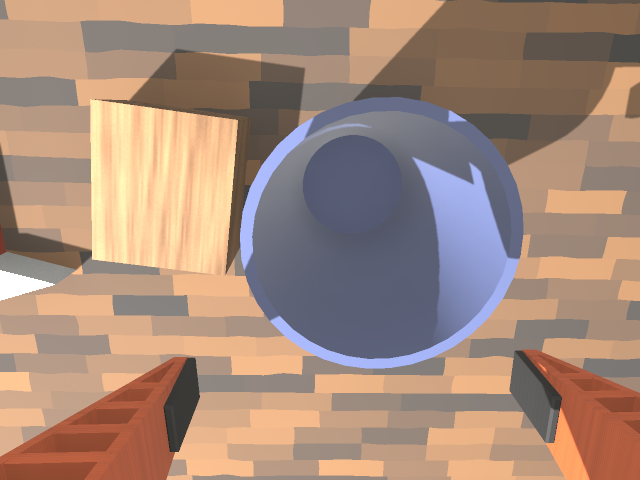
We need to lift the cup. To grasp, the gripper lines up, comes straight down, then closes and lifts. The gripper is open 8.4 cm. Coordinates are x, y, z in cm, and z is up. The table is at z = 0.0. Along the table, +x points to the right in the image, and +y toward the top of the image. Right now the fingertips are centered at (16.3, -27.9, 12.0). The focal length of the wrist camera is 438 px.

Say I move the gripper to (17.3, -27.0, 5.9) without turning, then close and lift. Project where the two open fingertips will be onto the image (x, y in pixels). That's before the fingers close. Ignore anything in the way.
(258, 268) and (470, 264)

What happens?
It's held firmly, and lifts cleanly.
